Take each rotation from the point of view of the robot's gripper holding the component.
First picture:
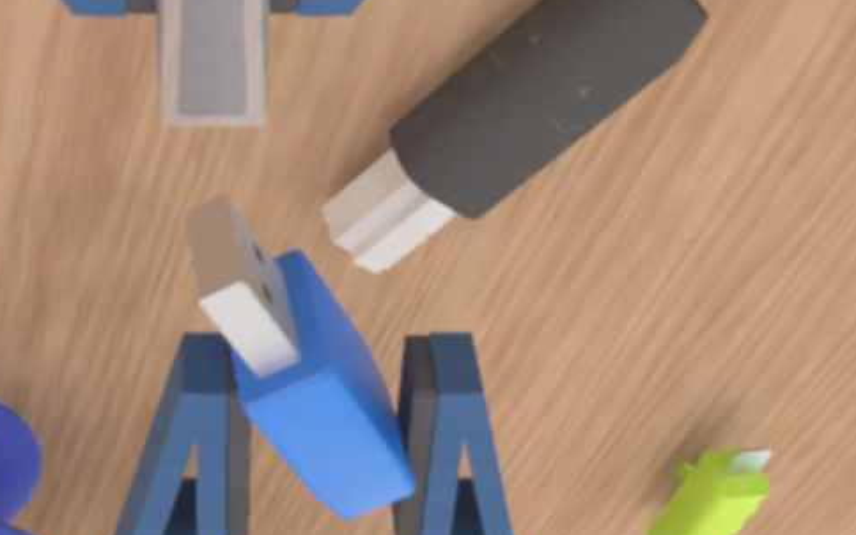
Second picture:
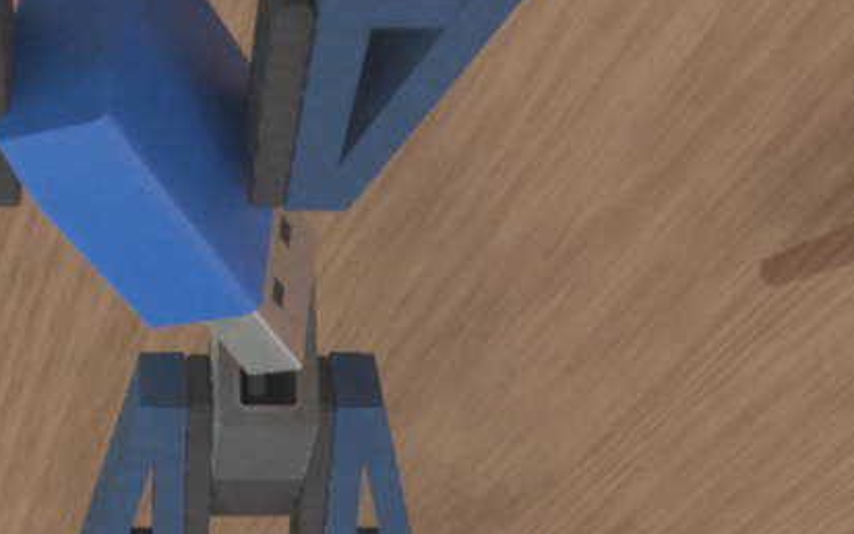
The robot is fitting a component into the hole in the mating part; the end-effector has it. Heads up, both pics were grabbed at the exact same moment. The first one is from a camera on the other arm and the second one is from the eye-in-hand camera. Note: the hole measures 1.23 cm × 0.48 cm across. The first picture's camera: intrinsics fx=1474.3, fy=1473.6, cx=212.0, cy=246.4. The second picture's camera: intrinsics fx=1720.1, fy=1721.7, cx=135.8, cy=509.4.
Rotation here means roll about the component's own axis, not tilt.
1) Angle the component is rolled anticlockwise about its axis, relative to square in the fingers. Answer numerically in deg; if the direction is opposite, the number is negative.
-8
